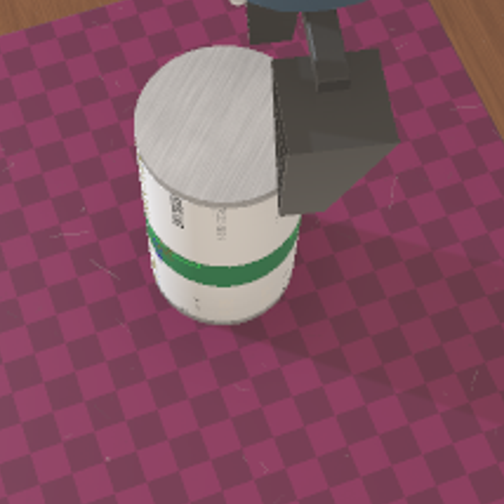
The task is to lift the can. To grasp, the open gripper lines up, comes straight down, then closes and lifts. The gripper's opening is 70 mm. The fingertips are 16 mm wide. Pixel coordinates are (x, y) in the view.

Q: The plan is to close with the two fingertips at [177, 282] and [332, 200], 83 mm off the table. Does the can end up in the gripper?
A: No.
